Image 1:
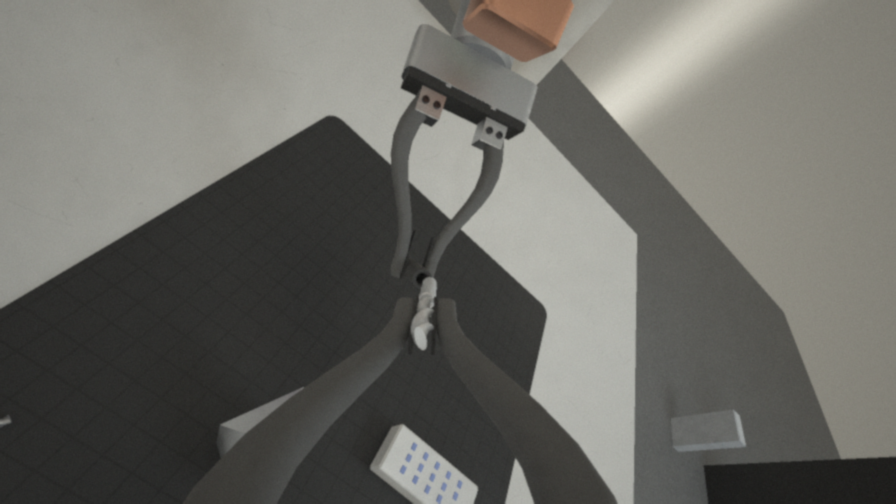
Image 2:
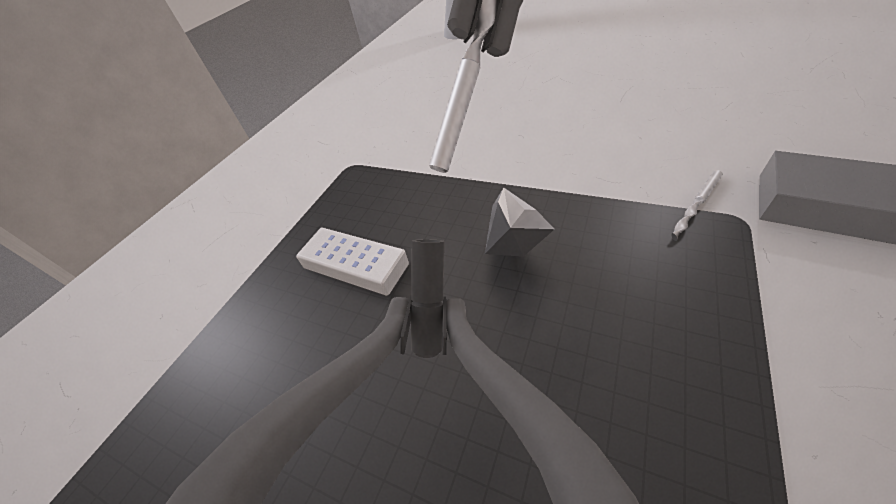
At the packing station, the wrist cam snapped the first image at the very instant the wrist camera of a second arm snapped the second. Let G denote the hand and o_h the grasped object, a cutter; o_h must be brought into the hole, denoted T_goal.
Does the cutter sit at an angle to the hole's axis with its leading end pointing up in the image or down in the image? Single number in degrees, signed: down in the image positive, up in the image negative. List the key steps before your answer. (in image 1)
Leading end at (429, 283)
50 mm back along its center line: (425, 307)
If it were straight, that would be at (461, 312)
The difference has a component of 6.0 px up in the image
At about 2.45 px/mm, that's 6.0 / 2.45 = 2.4 mm
Its rear end leans asin(2.4 / 50) = 3° that way, so its leading end points down in the image
Answer: 3
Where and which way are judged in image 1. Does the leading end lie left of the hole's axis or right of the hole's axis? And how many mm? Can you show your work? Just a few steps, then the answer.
Leading end at (429, 283), hole at (422, 279)
Gap along the axis ≈ 25.6 mm
Pushed straight in, it lands at (418, 274)
Its miss has a component of 3.6 px left
Scale that way ≈ 1.64 px/mm
Offset = 3.6 / 1.64 = 2.2 mm
Answer: Left, 2.2 mm
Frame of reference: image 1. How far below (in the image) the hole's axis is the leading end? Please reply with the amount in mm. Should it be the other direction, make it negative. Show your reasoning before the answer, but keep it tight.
Leading end at (429, 283), hole at (422, 279)
Gap along the axis ≈ 25.6 mm
Pushed straight in, it lands at (418, 274)
Its miss has a component of 5.6 px up in the image
Scale that way ≈ 1.64 px/mm
Offset = 5.6 / 1.64 = 3.4 mm
Answer: -3.4
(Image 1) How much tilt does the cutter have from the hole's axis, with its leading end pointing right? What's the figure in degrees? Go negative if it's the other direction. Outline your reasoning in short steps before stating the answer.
Leading end at (429, 283)
50 mm back along its center line: (425, 307)
If it were straight, that would be at (461, 312)
The difference has a component of 34.6 px left
At about 2.44 px/mm, that's 34.6 / 2.44 = 14.2 mm
Its rear end leans asin(14.2 / 50) = 16° that way, so its leading end points right
Answer: 16
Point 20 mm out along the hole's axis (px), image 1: (431, 287)
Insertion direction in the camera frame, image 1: [-0.28, -0.16, 0.95]
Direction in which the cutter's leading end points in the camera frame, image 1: [0.00, -0.12, 0.99]
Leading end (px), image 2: (437, 170)
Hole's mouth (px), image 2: (428, 240)
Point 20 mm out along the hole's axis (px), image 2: (428, 186)
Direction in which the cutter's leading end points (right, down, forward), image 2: [-0.30, 0.95, 0.09]
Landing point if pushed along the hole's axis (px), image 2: (436, 241)
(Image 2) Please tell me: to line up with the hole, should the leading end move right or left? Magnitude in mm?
Left, 3.2 mm
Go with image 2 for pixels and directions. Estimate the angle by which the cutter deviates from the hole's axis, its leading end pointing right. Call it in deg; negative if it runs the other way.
-16
